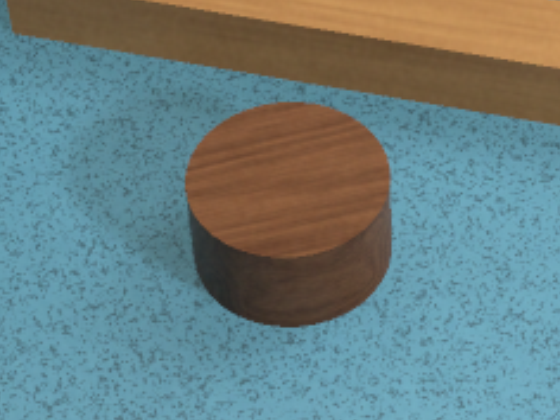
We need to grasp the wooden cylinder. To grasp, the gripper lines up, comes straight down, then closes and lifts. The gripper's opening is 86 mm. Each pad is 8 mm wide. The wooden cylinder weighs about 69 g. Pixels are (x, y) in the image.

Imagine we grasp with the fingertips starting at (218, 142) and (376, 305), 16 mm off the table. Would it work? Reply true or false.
true
